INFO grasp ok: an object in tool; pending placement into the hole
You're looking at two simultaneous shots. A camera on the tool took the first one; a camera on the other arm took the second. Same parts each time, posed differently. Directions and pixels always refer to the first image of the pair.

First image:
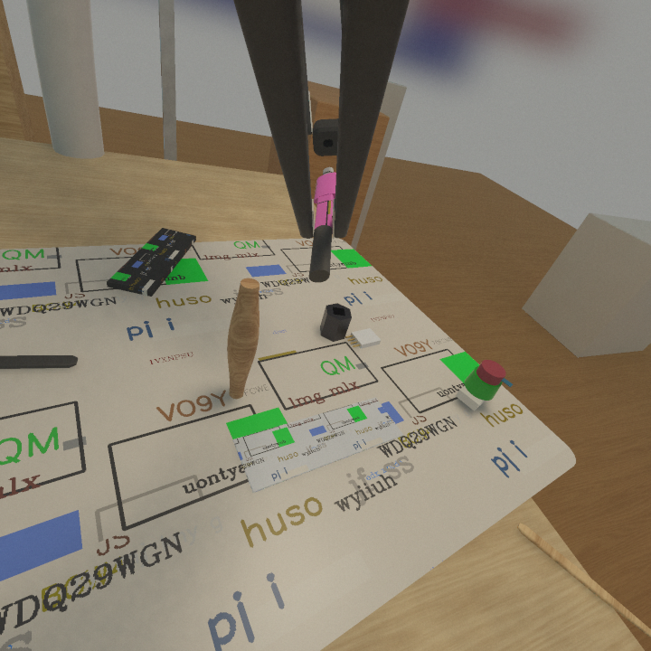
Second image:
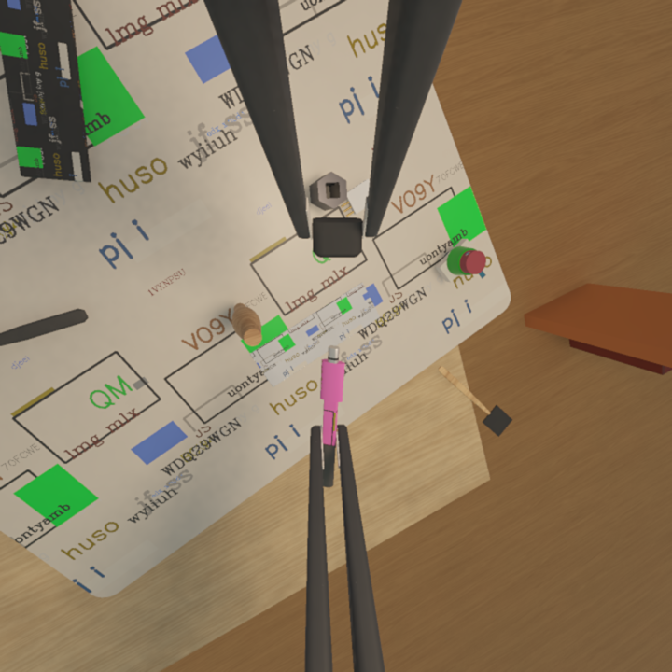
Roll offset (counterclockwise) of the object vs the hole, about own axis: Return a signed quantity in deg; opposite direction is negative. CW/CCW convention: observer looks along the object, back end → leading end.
+16
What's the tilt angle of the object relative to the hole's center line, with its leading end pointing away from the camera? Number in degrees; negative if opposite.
+1
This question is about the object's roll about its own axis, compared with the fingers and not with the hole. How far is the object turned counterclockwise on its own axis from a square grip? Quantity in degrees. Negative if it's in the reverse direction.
+18
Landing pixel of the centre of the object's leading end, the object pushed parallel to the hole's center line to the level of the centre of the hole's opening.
(327, 137)
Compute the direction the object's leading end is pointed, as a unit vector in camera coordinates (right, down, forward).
[0.04, -0.74, 0.67]

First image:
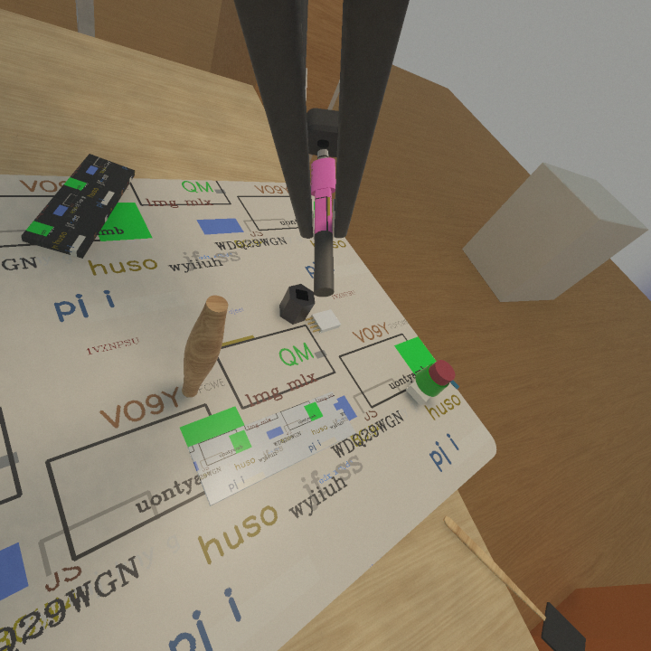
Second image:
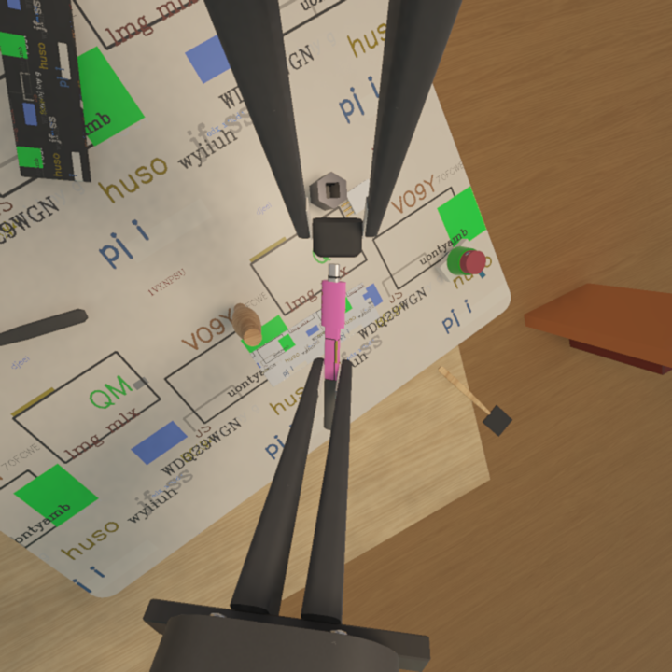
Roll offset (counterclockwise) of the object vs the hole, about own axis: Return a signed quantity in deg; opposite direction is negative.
+20
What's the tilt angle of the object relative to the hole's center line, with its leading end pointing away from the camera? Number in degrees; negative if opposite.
+4
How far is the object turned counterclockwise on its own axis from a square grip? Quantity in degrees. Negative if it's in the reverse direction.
+12
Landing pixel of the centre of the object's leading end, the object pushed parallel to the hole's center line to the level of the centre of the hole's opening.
(322, 146)
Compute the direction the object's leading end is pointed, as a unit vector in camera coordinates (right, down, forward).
[-0.01, -0.86, 0.51]

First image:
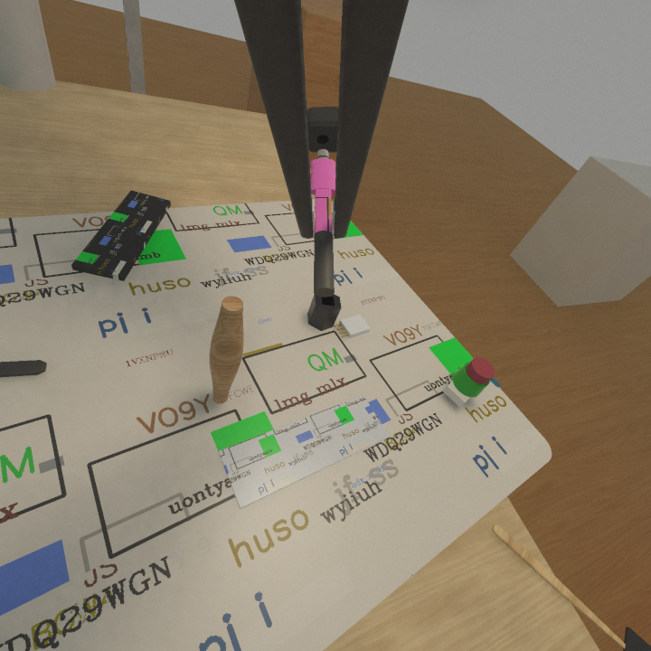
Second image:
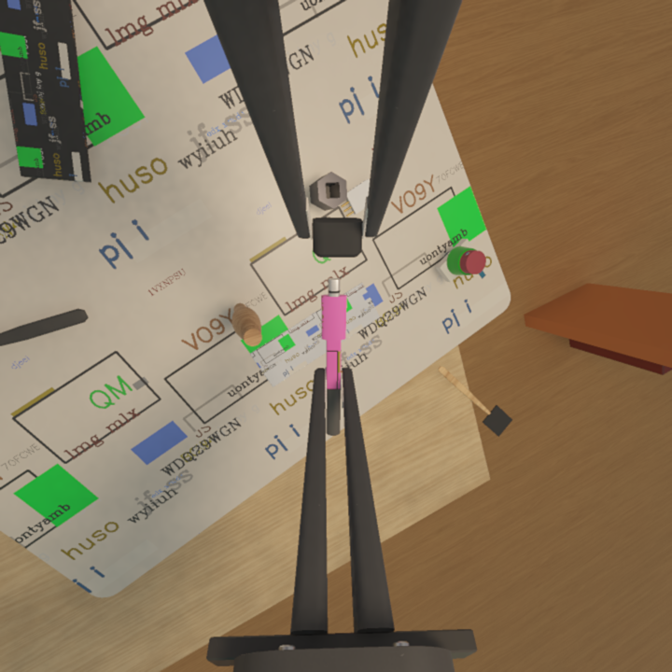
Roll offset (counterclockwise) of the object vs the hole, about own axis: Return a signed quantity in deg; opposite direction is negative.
0
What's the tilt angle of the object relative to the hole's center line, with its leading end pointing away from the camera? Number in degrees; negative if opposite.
0
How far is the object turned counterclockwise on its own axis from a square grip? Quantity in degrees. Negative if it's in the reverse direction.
0
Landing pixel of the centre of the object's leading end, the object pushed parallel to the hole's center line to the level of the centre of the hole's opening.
(322, 139)
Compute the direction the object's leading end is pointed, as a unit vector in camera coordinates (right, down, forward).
[-0.01, -0.86, 0.51]

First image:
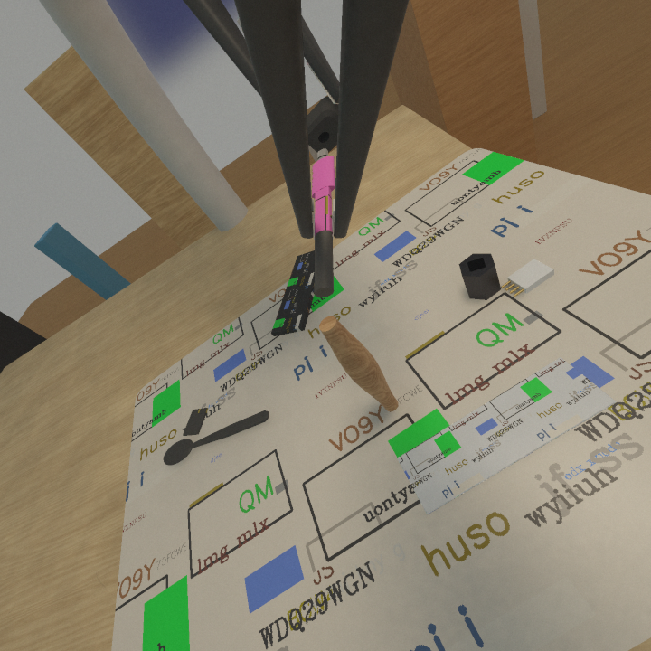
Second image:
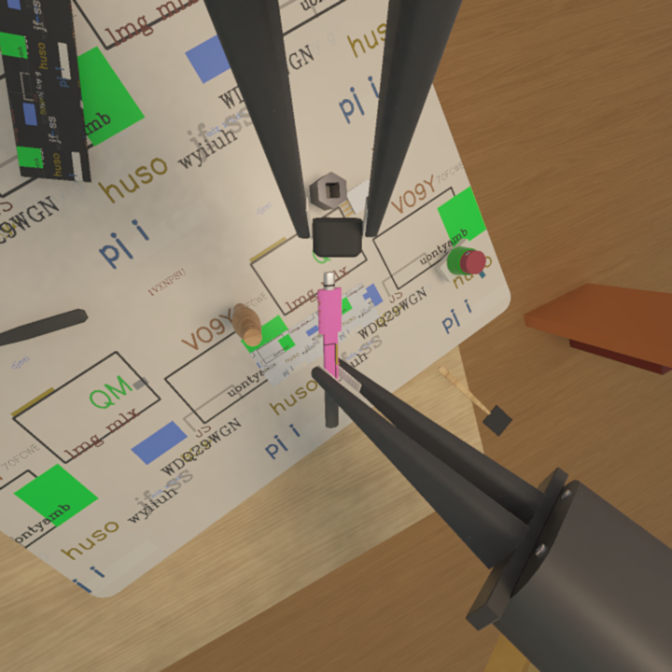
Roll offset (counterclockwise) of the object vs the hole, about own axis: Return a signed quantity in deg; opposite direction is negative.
-16
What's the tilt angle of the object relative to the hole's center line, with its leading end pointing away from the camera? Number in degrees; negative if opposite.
0
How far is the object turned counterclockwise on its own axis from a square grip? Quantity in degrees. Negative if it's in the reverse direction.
+29
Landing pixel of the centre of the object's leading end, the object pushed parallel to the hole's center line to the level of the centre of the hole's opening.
(323, 142)
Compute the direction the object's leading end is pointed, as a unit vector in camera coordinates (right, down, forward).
[-0.01, -0.86, 0.51]

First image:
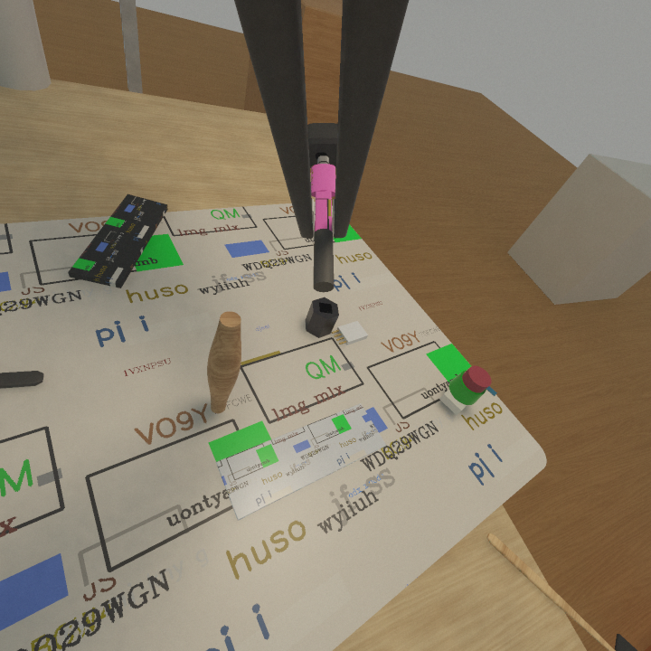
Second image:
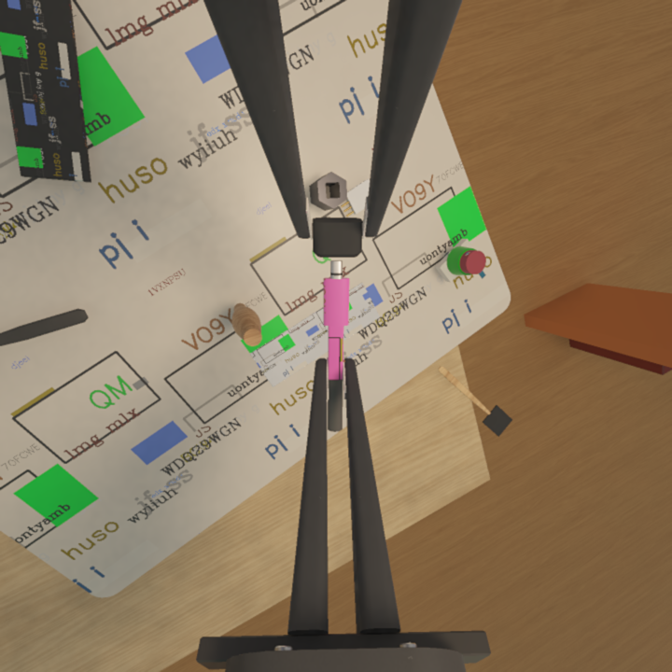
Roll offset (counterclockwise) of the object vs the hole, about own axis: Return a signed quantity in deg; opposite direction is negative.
+1
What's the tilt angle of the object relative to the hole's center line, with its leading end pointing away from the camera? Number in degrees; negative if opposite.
+5
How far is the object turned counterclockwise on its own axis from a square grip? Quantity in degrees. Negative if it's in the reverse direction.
0
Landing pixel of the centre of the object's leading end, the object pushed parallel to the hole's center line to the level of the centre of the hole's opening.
(323, 155)
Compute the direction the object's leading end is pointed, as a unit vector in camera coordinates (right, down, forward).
[0.00, -0.82, 0.57]

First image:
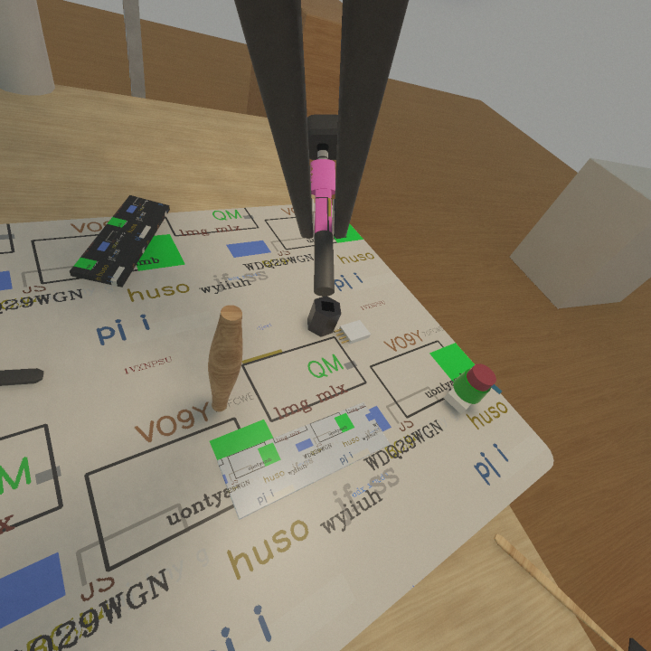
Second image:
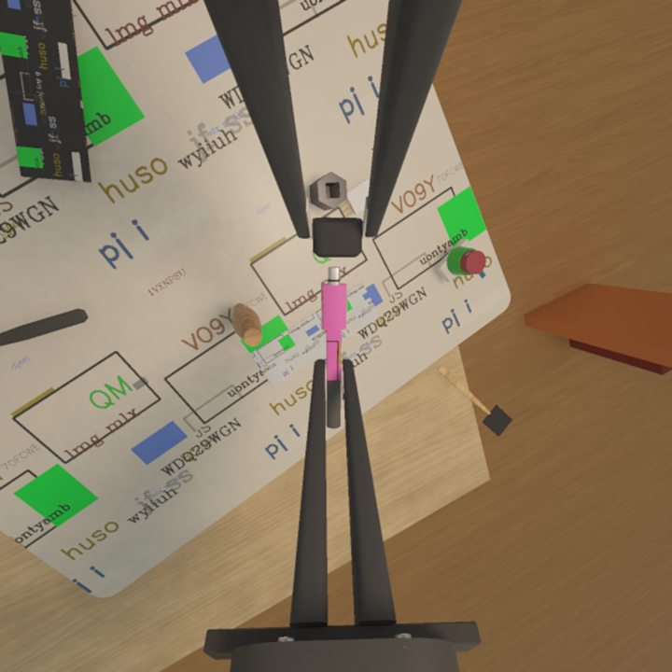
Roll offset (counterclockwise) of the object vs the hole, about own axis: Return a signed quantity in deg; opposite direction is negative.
0
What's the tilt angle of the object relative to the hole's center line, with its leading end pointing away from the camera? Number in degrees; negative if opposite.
0
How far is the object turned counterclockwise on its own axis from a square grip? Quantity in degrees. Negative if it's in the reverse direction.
0
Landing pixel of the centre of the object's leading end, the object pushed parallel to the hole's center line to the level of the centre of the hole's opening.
(322, 146)
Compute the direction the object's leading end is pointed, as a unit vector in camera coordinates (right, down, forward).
[-0.01, -0.85, 0.52]
